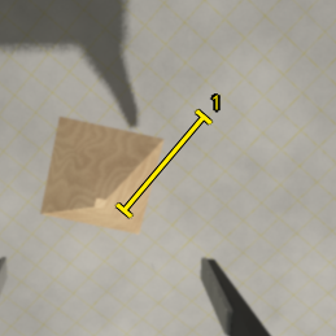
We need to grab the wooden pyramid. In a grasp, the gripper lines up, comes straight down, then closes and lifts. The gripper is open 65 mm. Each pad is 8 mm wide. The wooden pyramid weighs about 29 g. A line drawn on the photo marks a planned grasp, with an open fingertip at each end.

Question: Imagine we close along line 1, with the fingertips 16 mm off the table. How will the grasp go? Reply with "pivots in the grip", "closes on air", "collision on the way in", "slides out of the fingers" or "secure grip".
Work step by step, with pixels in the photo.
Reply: Open fingertips: (124, 210) and (203, 116)
Way in: a finger hits the wooden pyramid at (116, 218).
Answer: collision on the way in
